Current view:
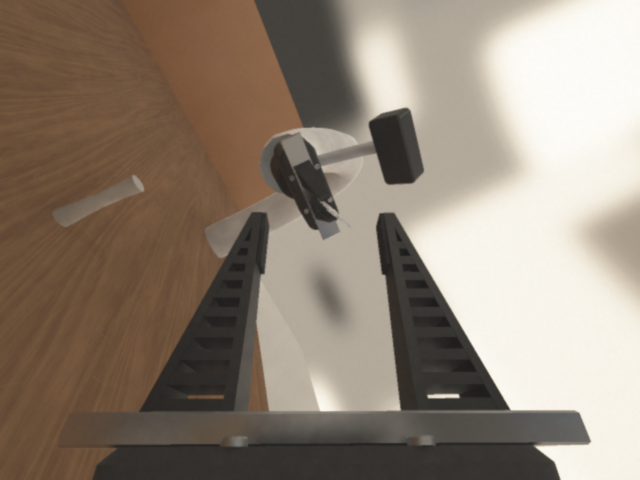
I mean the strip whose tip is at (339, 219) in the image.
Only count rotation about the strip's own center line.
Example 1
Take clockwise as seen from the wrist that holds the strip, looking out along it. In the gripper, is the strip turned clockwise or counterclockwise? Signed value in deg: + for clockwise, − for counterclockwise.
28.1
